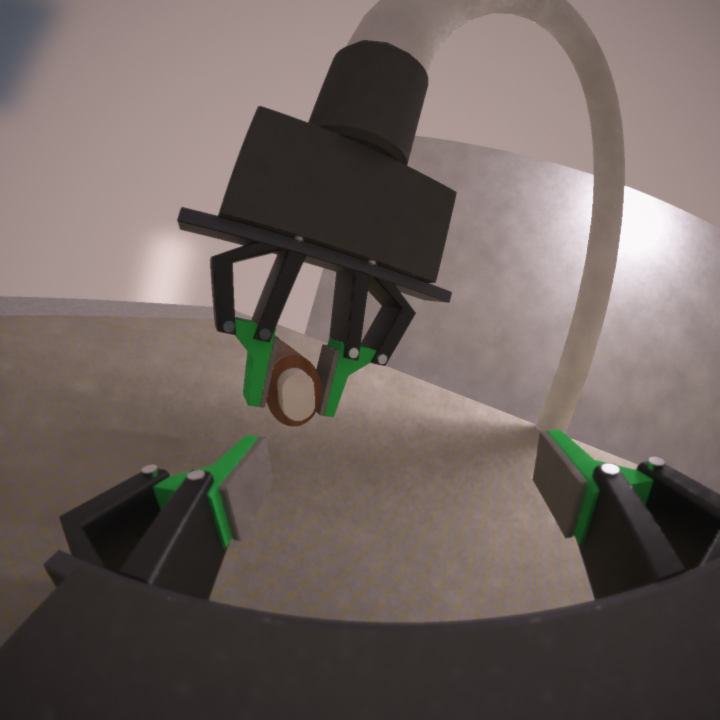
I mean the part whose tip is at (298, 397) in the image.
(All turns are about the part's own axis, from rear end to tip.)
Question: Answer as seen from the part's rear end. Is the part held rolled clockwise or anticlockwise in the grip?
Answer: Clockwise
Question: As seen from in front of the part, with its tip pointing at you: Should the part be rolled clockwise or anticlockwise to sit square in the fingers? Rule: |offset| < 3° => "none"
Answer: Clockwise
